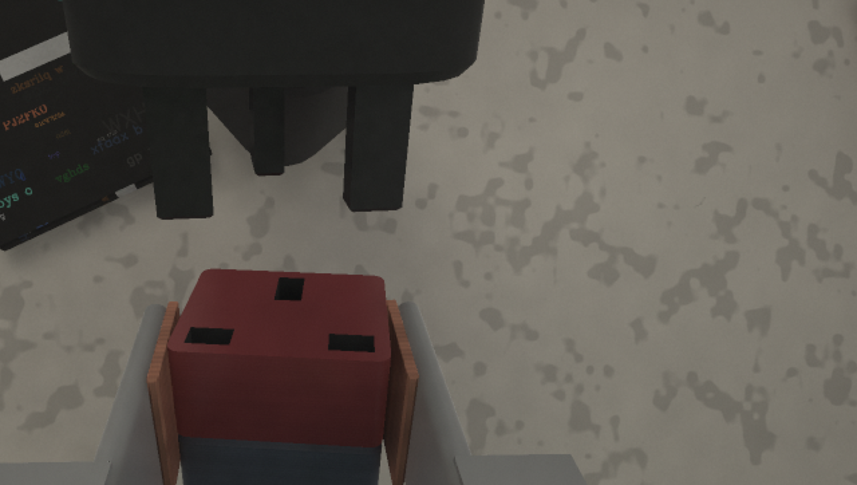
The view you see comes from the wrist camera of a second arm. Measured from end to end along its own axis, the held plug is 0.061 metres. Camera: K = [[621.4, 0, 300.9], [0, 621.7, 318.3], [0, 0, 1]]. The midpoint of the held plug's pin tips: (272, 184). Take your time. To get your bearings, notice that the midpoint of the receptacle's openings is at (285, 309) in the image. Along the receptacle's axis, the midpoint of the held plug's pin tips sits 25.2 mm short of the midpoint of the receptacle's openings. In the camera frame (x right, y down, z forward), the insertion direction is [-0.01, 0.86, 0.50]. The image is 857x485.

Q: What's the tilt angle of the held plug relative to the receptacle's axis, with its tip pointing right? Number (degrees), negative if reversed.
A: 0
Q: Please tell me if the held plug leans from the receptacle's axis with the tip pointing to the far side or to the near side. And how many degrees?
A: 0 degrees
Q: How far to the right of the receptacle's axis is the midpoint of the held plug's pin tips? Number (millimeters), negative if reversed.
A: -2
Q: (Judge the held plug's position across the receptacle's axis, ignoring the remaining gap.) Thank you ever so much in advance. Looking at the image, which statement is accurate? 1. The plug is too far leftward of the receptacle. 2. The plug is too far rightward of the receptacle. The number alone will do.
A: 1
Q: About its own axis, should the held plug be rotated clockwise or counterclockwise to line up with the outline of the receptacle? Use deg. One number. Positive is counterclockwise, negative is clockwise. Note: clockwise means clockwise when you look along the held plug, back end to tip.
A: -12
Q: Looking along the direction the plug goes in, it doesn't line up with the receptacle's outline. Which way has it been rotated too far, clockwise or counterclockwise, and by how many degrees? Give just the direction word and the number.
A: counterclockwise 12
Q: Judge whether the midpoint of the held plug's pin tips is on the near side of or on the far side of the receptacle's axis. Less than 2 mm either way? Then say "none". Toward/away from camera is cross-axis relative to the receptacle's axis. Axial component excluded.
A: near side
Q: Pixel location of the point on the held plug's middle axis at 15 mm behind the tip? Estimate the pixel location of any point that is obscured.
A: (271, 62)
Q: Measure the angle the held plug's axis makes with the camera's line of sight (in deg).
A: 72
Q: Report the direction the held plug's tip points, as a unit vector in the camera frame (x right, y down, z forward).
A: [-0.01, 0.86, 0.50]
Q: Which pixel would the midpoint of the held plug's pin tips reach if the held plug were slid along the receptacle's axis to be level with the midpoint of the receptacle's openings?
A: (274, 346)
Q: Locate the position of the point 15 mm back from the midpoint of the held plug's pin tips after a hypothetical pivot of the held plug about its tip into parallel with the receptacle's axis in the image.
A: (271, 62)
